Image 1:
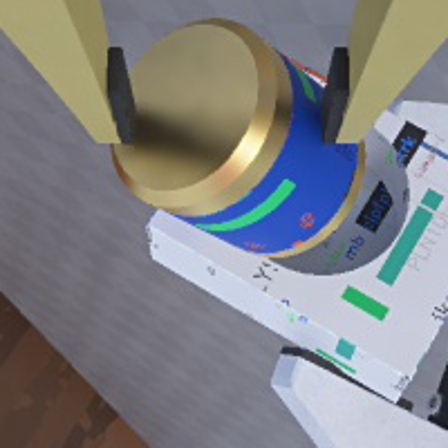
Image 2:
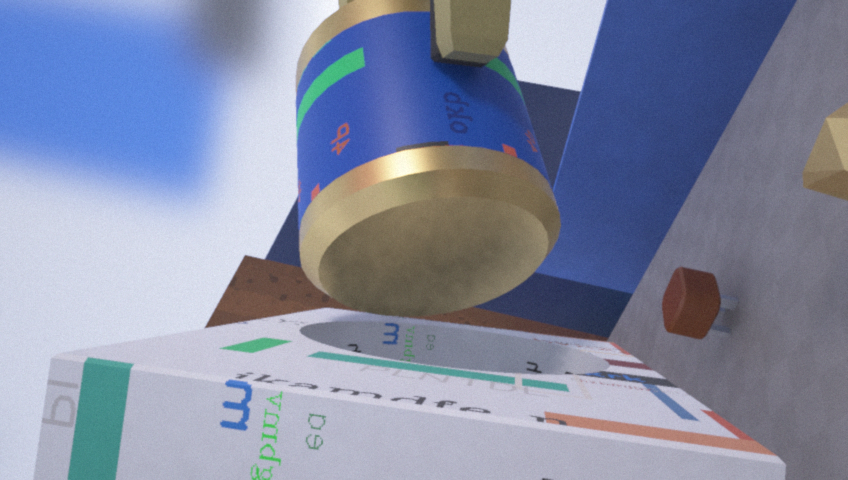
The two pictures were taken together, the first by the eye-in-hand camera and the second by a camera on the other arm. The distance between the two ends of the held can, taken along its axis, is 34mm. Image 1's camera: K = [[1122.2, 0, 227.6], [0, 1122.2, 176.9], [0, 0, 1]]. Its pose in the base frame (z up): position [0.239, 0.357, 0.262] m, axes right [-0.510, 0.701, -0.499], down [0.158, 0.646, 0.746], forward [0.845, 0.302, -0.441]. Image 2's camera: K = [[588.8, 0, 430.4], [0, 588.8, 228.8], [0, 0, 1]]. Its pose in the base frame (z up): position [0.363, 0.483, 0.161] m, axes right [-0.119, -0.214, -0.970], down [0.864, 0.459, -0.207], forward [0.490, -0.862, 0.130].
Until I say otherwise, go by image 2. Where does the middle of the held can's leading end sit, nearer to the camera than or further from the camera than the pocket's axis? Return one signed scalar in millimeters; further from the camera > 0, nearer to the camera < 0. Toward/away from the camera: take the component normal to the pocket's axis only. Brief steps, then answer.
Image 2: leading end at (435, 266), pocket at (452, 342)
Image 1: leading end at (290, 174), pocket at (319, 189)
Let g be the gap along the axis, d the offset away from image 2's camera, and s the offset to the right in image 2
s ≈ -2.9 mm
In image 2 it looks 8.7 mm out along the axis: 0.99 g + 0.12 d = 8.7
In image 1 it looks -5.5 mm across the axis (right is positive): -0.97 d + 0.23 s = -5.5
Solving: g = 8.2 mm, d = 5.0 mm
=> 5.0

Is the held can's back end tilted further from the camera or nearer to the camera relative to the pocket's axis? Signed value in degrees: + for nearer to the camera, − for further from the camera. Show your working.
If it were straight, the held can would be seen about 90° from end-on
It's seen about 119° from end-on
Its back end leans 119 - 90 = 29° further from the camera, so its leading end points nearer to the camera
=> -29

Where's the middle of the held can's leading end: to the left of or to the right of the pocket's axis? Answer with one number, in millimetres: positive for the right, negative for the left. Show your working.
Leading end at (435, 266), pocket at (452, 342)
Gap along the axis ≈ 8.2 mm
Pushed straight in, it lands at (427, 334)
Its miss has a component of 25.7 px to the left
Scale that way ≈ 8.73 px/mm
Offset = 25.7 / 8.73 = 2.9 mm
=> -2.9
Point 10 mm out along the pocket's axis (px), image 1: (323, 167)
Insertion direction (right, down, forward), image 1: [0.00, 0.39, 0.92]
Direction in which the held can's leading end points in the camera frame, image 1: [0.54, 0.31, 0.78]
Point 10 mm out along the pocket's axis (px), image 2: (462, 252)
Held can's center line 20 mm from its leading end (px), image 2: (413, 141)
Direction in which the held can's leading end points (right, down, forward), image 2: [0.14, 0.83, -0.54]
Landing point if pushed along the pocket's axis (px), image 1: (288, 192)
